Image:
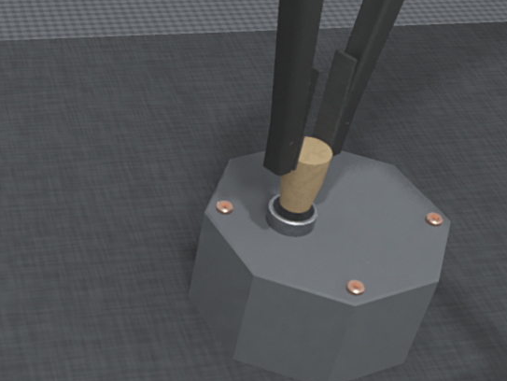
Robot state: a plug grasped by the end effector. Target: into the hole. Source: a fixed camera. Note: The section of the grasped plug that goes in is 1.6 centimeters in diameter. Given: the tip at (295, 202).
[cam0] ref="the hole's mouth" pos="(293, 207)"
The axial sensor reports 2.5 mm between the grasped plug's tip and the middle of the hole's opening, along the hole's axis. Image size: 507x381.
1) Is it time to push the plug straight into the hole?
Yes. It's lined up and straight, so guide it straight in.
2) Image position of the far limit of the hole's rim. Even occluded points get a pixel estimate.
(297, 195)
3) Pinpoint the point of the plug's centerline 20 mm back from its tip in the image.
(306, 160)
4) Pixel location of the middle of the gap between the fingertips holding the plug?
(302, 158)
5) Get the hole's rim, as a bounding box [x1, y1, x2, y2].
[272, 194, 314, 221]
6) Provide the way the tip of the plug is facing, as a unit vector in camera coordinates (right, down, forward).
[-0.08, 0.69, 0.72]
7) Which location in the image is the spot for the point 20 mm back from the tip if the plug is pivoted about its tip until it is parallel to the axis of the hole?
(306, 160)
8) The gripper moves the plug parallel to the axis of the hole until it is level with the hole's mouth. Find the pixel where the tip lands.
(293, 207)
